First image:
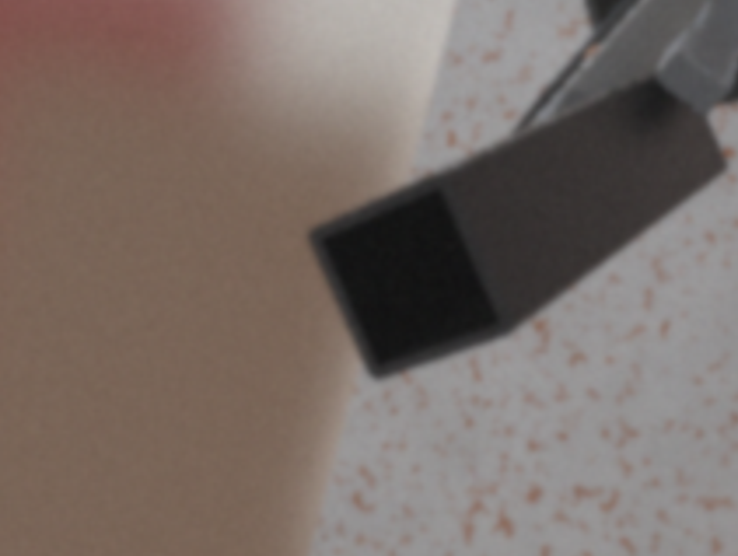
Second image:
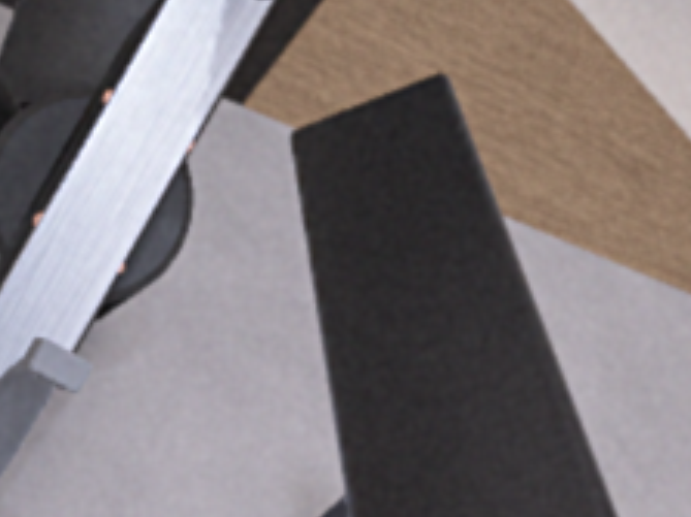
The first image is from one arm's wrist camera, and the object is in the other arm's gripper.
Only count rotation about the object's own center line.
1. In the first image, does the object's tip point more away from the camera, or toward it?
toward

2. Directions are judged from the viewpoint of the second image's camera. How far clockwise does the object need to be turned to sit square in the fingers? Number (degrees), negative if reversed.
24

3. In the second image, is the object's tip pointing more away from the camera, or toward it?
away

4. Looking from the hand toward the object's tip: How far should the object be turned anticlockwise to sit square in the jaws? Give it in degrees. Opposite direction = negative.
-24

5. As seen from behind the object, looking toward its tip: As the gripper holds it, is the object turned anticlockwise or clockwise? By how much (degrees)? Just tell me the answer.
anticlockwise, 24°
